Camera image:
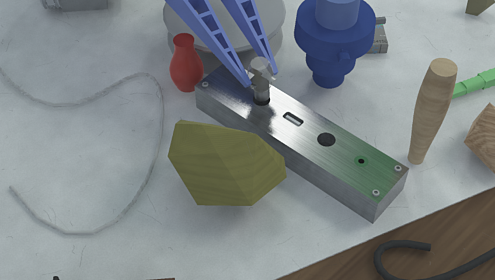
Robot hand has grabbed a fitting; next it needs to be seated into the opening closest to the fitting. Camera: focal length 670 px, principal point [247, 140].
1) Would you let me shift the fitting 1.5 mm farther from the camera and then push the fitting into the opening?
No. That move goes the wrong way. Swing the fitting's top 4.0° right and 3.4° farther from the camera, pivoting on its tip. Move the fitting 1.5 mm closer to the camera. Then slide it straight in.

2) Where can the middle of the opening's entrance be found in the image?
[261, 99]

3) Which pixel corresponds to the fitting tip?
[262, 95]

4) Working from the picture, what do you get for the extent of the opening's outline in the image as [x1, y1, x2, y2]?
[252, 93, 270, 106]

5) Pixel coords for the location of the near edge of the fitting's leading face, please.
[262, 101]

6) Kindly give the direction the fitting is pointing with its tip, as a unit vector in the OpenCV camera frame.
[0.07, 0.59, 0.80]

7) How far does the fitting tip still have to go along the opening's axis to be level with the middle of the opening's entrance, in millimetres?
2.2 mm

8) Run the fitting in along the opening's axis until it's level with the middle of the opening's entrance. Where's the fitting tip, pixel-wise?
[262, 98]

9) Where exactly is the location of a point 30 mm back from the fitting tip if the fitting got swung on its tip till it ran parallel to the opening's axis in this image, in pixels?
[263, 64]

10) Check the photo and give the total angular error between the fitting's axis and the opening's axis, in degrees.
5.3°
